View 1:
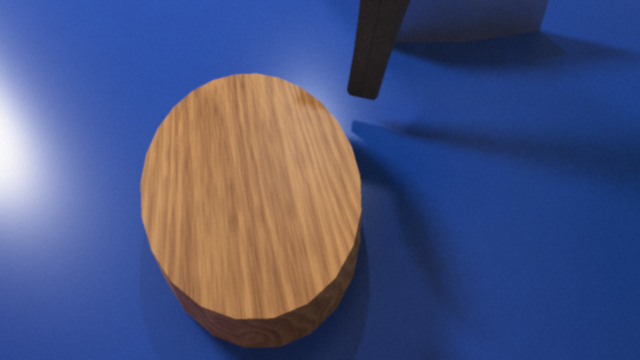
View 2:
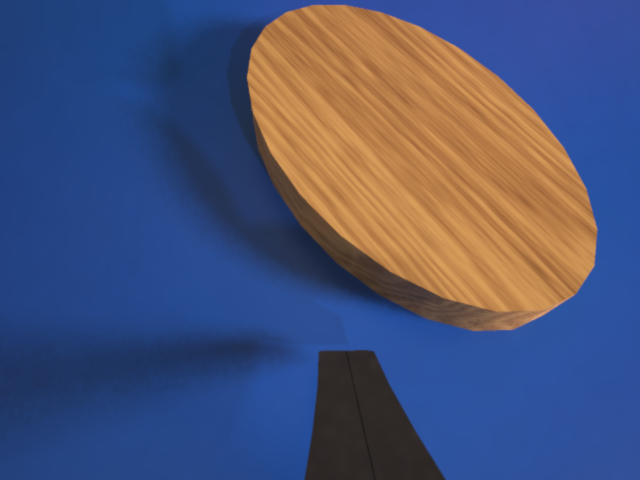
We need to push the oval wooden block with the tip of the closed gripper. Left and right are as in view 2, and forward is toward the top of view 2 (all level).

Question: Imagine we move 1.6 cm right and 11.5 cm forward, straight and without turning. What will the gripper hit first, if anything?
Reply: The oval wooden block
